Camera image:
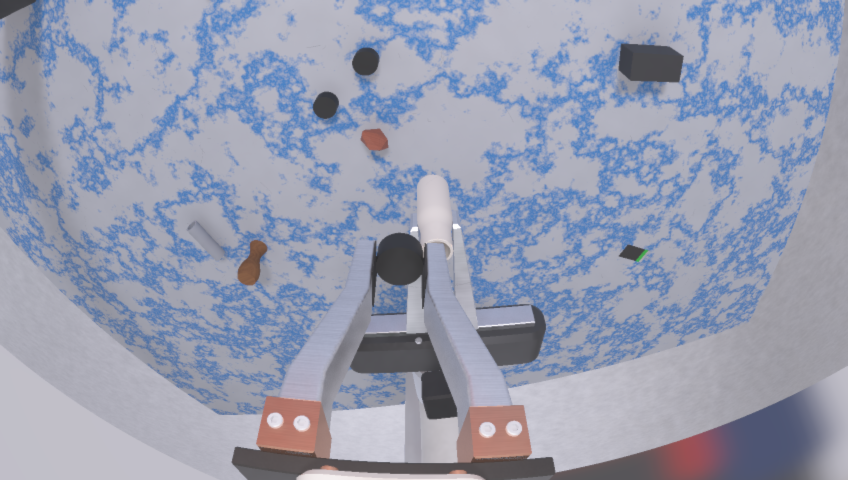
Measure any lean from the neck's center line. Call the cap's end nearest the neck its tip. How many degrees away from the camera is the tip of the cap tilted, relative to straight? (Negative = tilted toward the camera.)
5°
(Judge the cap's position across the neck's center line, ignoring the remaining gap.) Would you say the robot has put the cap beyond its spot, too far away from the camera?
No
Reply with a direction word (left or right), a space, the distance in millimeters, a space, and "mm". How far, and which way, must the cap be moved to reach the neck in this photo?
right 18 mm
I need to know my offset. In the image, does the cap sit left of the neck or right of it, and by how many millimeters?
Left of it, 18 mm
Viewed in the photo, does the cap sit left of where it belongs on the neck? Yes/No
Yes
